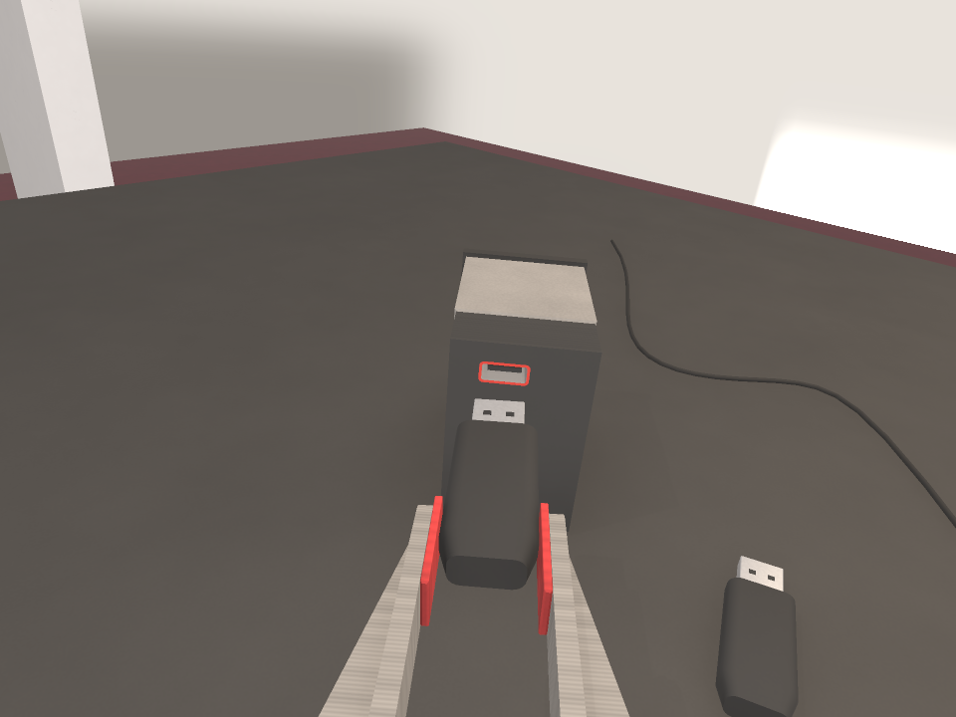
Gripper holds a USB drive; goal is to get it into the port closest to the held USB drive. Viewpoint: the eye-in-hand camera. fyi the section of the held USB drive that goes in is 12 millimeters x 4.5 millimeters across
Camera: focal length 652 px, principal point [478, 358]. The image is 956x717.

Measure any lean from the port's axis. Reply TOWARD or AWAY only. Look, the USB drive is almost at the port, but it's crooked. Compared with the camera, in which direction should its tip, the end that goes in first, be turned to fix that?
AWAY
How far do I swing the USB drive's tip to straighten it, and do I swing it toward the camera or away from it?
2°, away from the camera
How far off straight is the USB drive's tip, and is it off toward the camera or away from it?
2°, toward the camera
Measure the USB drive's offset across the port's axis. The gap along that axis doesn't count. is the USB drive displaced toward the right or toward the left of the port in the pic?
toward the left
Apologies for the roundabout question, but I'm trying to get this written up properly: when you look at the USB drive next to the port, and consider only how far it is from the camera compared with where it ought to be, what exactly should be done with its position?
Move it farther from the camera
